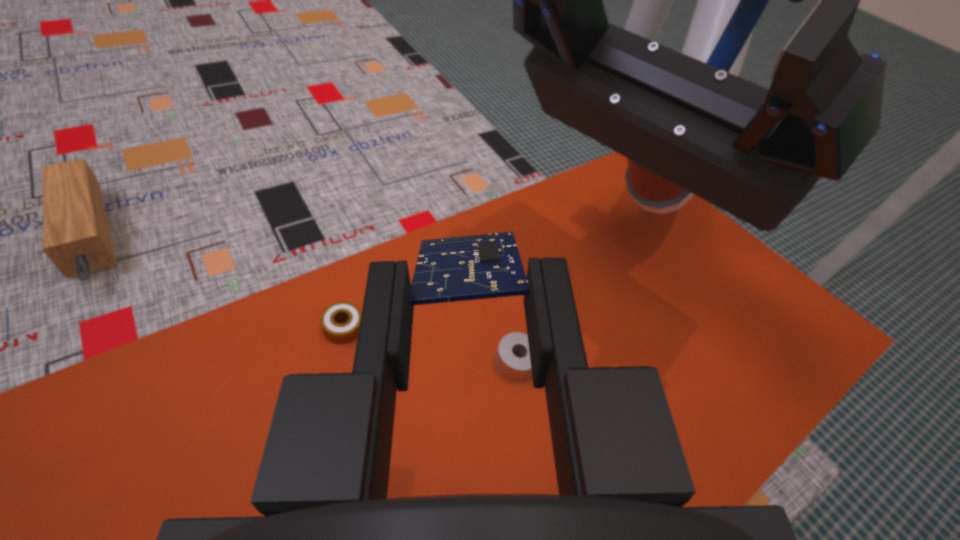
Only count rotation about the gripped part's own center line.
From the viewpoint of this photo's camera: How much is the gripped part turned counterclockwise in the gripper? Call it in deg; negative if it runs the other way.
5
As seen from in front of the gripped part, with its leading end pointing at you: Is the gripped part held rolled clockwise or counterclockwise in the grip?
clockwise
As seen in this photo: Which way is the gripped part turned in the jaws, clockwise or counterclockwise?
counterclockwise
